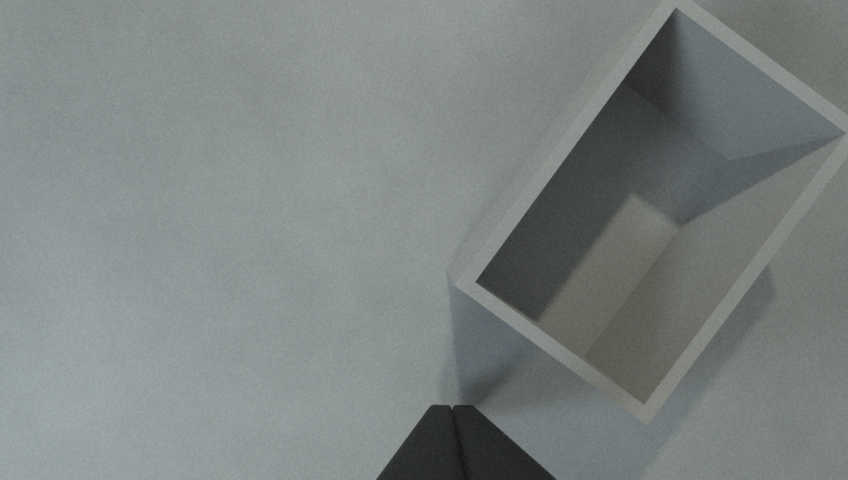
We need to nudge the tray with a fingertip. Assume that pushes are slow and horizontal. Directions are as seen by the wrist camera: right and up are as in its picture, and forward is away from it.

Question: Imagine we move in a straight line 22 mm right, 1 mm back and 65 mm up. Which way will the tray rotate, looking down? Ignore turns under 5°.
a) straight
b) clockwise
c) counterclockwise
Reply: b
